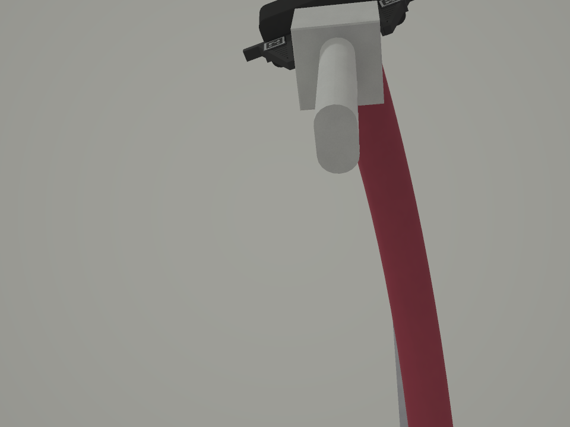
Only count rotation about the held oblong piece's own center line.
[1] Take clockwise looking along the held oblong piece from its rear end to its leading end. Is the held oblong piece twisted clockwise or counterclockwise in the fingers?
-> Counterclockwise

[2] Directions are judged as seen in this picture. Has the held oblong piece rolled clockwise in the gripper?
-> Yes
